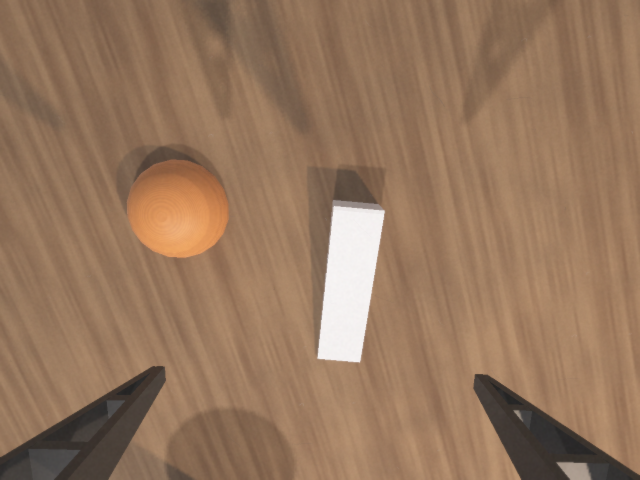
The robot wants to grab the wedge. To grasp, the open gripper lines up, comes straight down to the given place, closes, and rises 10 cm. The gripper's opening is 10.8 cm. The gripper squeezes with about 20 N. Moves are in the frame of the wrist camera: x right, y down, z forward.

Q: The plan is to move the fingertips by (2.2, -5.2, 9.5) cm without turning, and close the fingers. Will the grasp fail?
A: No
